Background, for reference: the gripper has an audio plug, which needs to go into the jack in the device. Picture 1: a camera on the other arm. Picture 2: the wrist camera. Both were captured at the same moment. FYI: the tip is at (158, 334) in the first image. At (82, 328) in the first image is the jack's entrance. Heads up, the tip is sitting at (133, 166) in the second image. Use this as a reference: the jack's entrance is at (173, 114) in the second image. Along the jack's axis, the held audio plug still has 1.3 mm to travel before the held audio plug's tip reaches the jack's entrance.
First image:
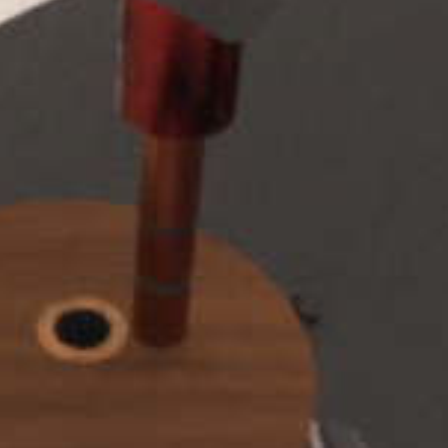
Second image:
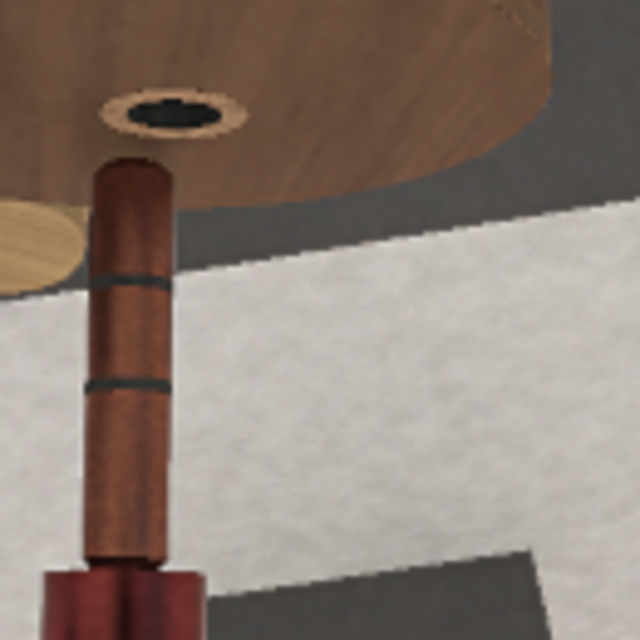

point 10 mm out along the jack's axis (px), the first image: (84, 261)
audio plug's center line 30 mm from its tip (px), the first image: (175, 108)
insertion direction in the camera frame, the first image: [-0.02, 0.87, 0.49]
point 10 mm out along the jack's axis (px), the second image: (171, 251)
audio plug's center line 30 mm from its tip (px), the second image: (124, 572)
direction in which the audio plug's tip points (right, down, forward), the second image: [0.01, -0.96, 0.27]
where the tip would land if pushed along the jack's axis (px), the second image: (133, 149)
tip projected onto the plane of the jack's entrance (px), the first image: (158, 343)
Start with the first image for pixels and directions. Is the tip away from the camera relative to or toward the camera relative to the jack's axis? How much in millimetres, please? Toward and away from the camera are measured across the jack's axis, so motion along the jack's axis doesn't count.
toward, 2 mm
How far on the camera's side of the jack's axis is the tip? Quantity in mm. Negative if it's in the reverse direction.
2
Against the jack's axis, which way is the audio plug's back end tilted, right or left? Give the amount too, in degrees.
0.0°
